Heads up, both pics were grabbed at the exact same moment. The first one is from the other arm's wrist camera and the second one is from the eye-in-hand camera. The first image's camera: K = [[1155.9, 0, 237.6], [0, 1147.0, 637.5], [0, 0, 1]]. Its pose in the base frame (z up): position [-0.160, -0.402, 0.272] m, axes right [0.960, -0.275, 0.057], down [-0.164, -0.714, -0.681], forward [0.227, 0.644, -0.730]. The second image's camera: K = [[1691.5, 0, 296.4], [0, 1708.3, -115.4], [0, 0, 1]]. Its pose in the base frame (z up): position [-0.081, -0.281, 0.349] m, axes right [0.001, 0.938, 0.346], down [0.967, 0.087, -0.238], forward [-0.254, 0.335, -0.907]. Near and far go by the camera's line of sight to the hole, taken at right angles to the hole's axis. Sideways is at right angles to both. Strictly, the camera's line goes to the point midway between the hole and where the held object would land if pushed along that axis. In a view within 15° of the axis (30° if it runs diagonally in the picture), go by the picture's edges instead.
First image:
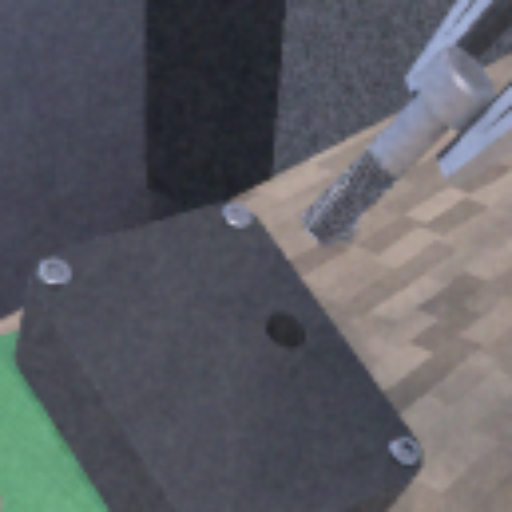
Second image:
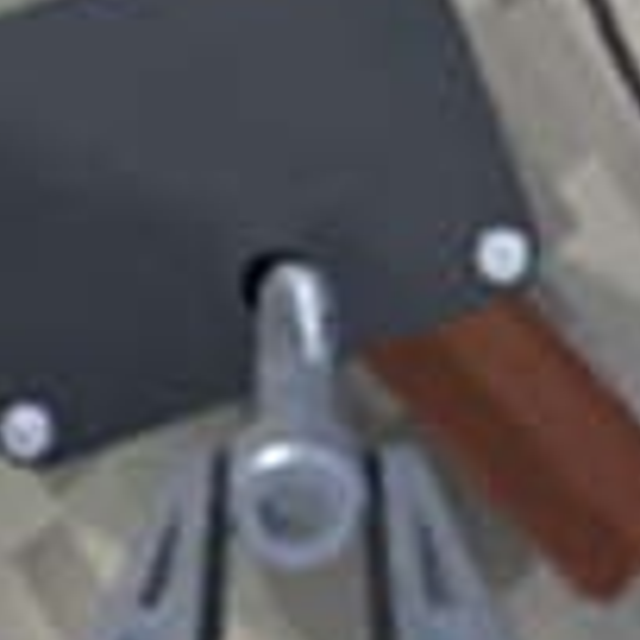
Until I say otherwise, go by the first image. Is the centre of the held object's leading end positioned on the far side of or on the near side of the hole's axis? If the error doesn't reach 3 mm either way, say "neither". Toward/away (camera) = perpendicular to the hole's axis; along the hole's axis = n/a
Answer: neither
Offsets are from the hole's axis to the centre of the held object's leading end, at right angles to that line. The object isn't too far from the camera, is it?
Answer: Yes, it is.
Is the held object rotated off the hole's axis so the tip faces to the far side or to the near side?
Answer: Near side
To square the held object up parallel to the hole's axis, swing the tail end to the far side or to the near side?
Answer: Near side
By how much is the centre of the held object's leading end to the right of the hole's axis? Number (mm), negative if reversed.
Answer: -3.3
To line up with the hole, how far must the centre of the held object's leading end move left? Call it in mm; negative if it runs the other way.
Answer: -3.3
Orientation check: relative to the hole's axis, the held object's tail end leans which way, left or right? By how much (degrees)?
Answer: 16° right
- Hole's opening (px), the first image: (285, 330)
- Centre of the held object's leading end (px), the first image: (317, 230)
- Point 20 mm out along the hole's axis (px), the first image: (319, 264)
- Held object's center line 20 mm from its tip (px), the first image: (392, 153)
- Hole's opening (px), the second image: (274, 285)
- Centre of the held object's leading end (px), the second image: (296, 297)
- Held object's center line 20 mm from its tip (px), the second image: (296, 397)
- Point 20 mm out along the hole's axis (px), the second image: (268, 306)
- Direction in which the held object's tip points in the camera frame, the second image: [0.00, -0.25, 0.97]
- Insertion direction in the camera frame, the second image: [0.02, 0.12, 0.99]
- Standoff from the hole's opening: 25.4 mm
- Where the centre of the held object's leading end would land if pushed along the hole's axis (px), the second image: (301, 271)
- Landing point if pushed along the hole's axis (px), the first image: (274, 317)
